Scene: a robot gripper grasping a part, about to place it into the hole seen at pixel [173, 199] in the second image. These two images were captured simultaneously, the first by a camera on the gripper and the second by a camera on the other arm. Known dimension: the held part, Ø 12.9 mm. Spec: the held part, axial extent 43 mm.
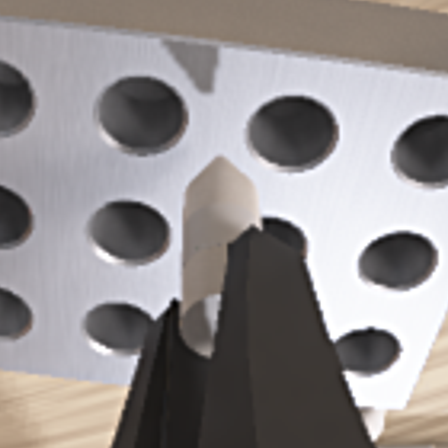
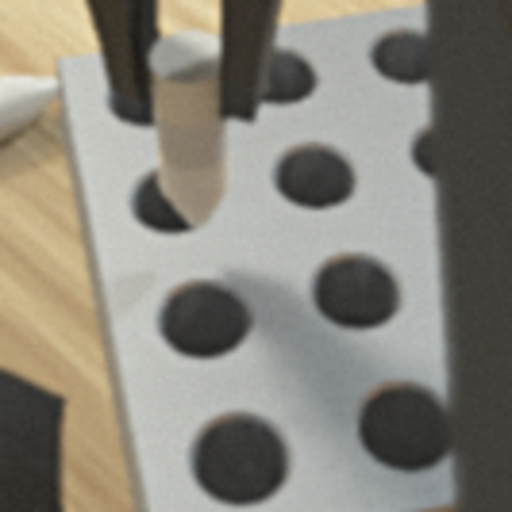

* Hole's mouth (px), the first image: [292, 135]
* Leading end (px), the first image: [220, 162]
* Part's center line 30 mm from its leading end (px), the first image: [223, 269]
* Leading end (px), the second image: [198, 220]
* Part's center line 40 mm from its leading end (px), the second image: [189, 68]
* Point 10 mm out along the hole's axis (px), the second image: [172, 165]
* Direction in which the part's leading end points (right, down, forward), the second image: [0.03, 0.75, 0.66]
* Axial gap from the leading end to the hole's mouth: 9 mm
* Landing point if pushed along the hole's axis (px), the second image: [198, 250]
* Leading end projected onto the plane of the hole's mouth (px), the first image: [220, 135]
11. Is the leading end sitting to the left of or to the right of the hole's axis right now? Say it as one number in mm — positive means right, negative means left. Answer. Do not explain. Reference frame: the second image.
5
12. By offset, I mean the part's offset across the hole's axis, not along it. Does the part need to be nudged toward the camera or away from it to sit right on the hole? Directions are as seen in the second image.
Away from it
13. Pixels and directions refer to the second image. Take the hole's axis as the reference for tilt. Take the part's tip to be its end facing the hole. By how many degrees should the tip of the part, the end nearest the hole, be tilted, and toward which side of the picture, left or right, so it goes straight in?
2° to the left
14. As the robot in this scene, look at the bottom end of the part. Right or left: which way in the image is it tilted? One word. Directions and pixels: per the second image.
right
